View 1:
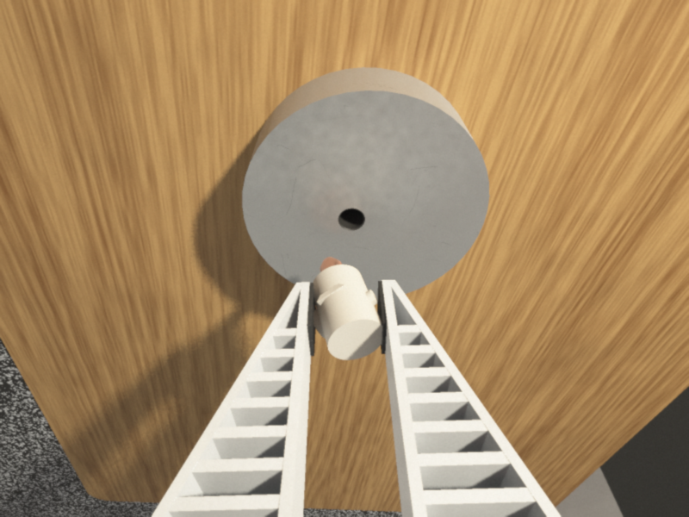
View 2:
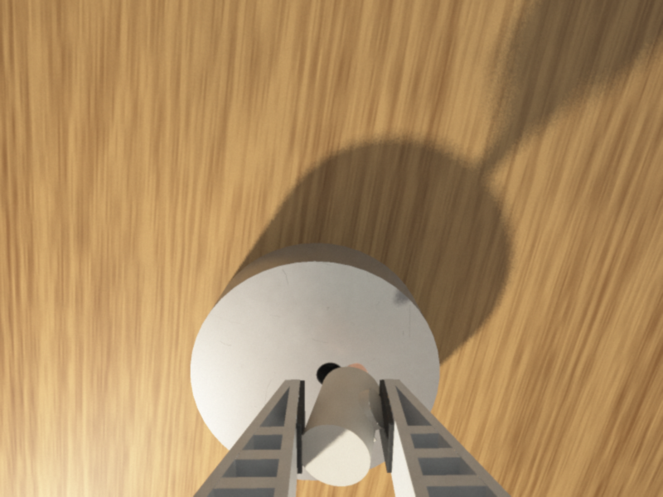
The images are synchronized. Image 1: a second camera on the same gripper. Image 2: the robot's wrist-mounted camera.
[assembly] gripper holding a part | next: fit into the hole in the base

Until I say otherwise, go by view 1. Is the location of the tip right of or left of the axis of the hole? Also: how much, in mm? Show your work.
Tip at [329, 262], hole at [351, 219]
Gap along the axis ≈ 12.8 mm
Pushed straight in, it lands at [329, 241]
Its miss has a component of 22.5 px left
Scale that way ≈ 2.56 px/mm
Offset = 22.5 / 2.56 = 8.8 mm
Final answer: 8.8 mm left
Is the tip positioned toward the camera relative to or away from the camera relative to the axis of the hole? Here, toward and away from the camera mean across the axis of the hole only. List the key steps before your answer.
View 1: tip at [329, 262], hole at [351, 219]
View 2: tip at [357, 369], hole at [330, 374]
Let g be the gap along the axis, d the offset away from view 1's camera, and s the offset to the right in view 1
s ≈ -8.8 mm
In view 1 it looks 15.4 mm out along the axis: 0.56 g + 0.82 d + 0.04 s = 15.4
In view 2 it looks -1.4 mm out along the axis: 0.54 g - 0.84 d - 0.04 s = -1.4
Solving: g = 12.9 mm, d = 10.4 mm
Final answer: away
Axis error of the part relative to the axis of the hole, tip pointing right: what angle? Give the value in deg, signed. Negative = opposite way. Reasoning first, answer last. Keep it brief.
Tip at [329, 262]
30 mm back along its center line: [349, 319]
If it were straight, that would be at [328, 322]
The difference has a component of 21.2 px right
At about 3.1 px/mm, that's 21.2 / 3.1 = 6.8 mm
Its rear end leans asin(6.8 / 30) = 13° that way, so its tip points left
Final answer: -13
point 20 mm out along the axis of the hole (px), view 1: [353, 252]
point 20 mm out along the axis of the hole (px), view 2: [331, 409]
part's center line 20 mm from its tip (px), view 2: [347, 407]
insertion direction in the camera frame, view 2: [-0.02, -0.27, 0.96]
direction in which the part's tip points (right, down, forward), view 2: [0.21, -0.27, 0.94]
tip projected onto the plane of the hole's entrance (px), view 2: [354, 350]
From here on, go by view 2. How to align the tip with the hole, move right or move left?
left
